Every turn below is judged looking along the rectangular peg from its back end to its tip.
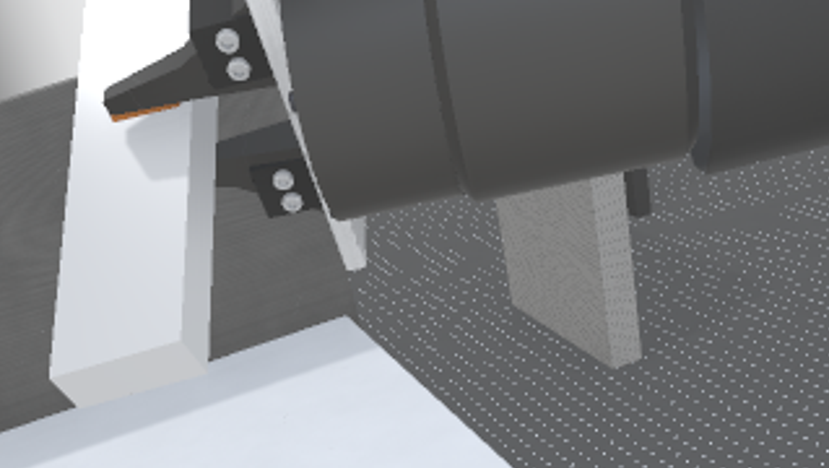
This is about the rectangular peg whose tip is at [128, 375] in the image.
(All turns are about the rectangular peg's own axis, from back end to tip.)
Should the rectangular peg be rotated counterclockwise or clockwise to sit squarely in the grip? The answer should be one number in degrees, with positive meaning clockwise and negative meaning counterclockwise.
-7
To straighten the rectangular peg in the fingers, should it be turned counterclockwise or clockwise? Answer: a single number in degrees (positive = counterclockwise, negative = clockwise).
7
